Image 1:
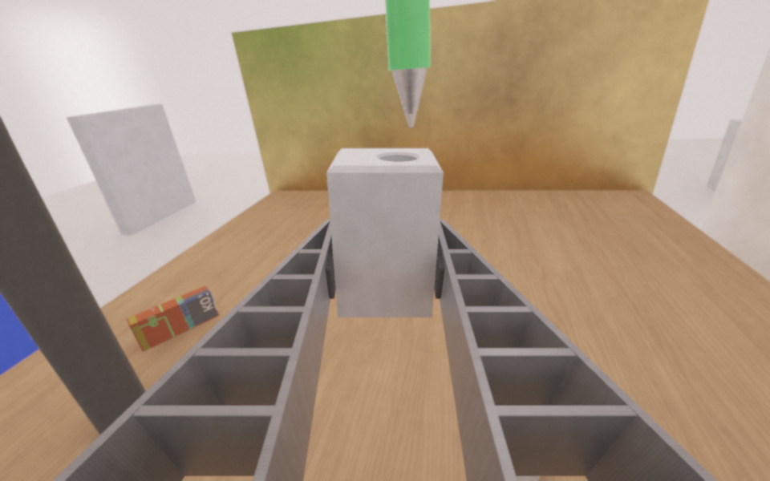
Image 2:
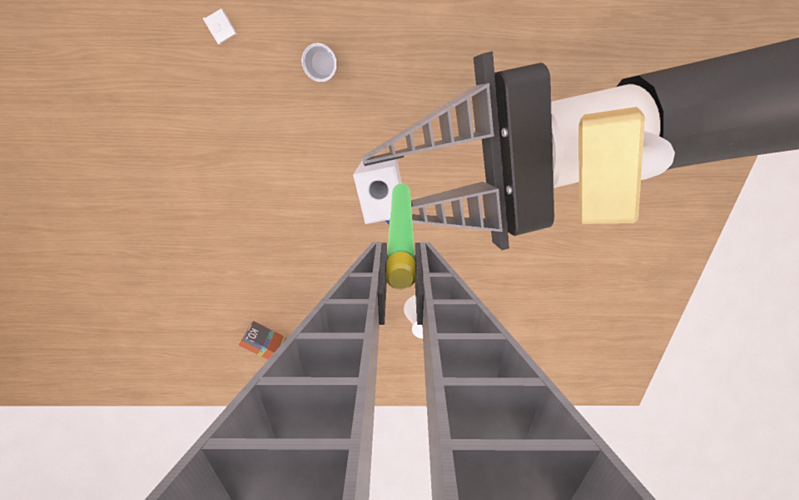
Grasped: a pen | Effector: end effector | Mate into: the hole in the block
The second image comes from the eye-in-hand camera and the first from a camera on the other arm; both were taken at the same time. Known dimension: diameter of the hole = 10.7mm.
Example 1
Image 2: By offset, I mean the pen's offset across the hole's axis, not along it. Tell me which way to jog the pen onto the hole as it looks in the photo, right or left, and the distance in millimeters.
Left, 12.2 millimeters

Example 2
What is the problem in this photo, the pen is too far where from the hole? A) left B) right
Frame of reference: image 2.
B

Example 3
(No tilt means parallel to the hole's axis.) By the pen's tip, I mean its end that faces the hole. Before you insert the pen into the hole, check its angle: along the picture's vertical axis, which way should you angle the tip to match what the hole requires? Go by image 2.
Down

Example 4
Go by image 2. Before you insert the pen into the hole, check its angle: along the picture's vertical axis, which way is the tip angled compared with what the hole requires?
Up

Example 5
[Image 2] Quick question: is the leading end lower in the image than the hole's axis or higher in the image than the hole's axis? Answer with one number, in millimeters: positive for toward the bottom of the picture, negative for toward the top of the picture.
-4.8

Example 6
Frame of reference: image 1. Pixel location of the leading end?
(411, 127)

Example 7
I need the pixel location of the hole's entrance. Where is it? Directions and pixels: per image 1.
(398, 156)

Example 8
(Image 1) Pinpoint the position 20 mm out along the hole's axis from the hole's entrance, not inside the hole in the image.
(399, 74)

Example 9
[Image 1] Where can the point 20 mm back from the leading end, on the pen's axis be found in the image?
(408, 23)

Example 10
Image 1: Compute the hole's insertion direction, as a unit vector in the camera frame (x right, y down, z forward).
[0.00, 0.89, 0.45]

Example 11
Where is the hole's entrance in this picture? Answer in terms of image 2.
(378, 190)

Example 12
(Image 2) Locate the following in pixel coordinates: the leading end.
(401, 185)

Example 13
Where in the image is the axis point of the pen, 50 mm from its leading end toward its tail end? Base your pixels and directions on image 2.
(401, 222)

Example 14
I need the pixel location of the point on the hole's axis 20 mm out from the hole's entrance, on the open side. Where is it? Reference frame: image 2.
(376, 199)

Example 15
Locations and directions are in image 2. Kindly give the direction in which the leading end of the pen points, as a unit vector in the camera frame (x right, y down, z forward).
[0.01, -0.45, 0.89]

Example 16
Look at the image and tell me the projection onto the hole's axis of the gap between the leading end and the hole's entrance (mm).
9.6 mm

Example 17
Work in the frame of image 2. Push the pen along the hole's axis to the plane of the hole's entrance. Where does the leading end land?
(401, 181)

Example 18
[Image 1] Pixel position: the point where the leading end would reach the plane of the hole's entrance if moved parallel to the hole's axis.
(409, 168)

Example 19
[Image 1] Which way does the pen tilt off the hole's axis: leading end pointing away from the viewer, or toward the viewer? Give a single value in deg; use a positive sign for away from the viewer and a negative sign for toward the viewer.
-1
